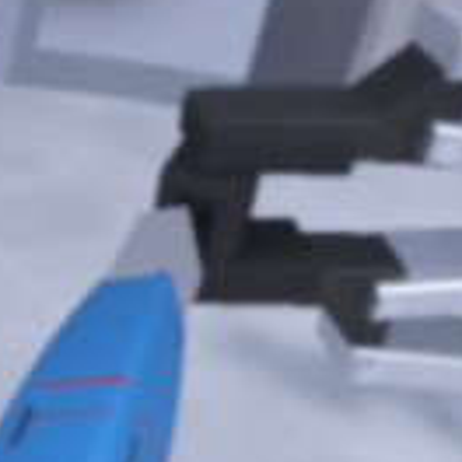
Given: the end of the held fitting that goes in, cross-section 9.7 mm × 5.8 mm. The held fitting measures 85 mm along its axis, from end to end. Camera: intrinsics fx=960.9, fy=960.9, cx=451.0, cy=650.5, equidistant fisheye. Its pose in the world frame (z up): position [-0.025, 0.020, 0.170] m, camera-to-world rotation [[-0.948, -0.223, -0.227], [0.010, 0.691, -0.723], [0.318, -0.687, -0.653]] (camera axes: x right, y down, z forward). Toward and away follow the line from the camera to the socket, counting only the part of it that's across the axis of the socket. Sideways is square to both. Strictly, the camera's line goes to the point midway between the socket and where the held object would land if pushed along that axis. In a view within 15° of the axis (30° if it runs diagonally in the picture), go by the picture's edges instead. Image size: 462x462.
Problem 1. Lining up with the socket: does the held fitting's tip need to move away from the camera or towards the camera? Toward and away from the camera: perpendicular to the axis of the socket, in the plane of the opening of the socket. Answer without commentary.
Away

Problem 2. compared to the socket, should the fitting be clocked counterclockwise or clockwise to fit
clockwise

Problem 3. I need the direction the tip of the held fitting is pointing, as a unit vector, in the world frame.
[0.05, -0.99, 0.16]

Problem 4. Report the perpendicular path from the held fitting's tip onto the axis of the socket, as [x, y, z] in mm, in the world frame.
[2.0, -1.7, -10.9]

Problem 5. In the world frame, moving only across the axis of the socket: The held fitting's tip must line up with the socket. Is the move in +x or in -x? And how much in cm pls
0.2 cm +x

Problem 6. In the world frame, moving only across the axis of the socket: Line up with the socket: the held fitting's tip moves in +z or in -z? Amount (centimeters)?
1.1 cm -z

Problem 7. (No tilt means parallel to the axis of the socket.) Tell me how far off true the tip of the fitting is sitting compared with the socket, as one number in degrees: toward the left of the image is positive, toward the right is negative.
3°

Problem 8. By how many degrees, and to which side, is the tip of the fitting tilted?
3° to the left

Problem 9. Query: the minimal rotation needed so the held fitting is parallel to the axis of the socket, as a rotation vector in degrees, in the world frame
[0, 0, -3]
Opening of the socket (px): x=190, y=227
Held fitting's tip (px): x=172, y=242
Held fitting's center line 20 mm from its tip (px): x=131, y=336
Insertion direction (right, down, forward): [0.04, -0.79, 0.61]
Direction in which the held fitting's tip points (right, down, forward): [-0.01, -0.80, 0.60]
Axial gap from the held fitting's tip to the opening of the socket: 2.3 cm
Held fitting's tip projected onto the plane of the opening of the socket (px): x=217, y=165
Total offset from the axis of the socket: 1.1 cm
